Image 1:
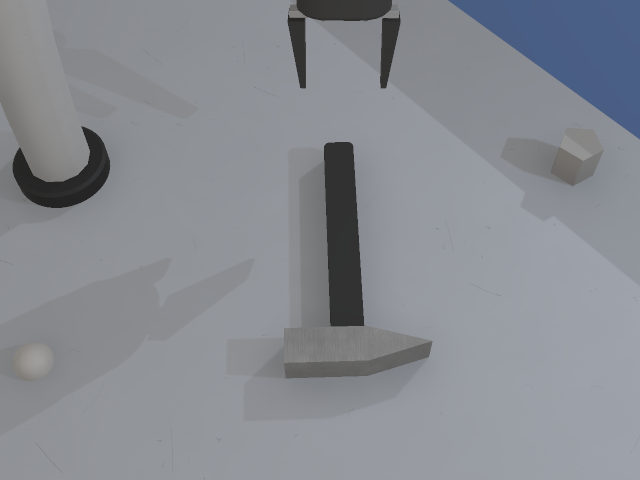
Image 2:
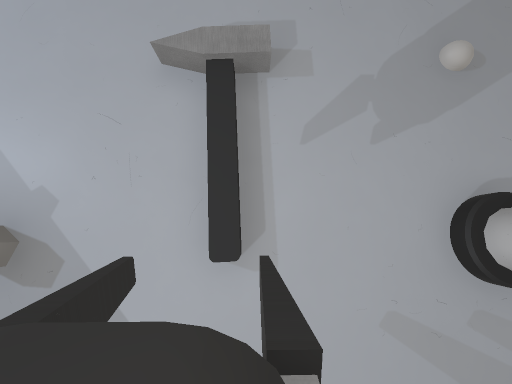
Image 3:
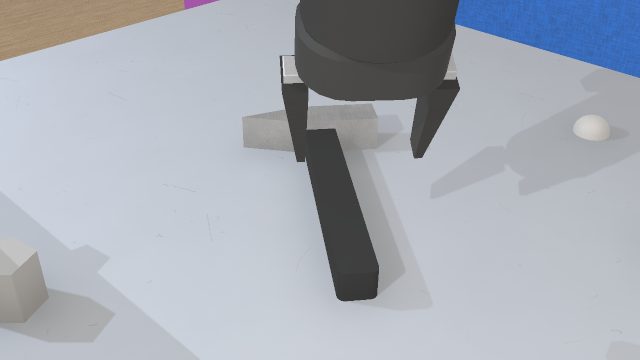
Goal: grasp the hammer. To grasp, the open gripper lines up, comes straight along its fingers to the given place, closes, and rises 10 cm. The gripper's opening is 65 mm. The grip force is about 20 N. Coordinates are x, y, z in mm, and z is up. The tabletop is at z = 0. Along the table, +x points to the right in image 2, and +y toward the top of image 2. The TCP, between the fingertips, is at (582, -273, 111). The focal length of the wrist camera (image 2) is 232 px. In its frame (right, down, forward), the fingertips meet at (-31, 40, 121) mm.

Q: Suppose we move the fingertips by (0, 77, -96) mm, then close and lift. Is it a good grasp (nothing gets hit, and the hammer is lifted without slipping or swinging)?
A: No

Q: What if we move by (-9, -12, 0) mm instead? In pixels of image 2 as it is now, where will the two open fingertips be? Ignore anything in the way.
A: (114, 294) and (241, 293)

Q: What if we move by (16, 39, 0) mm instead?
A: (169, 195) and (287, 195)
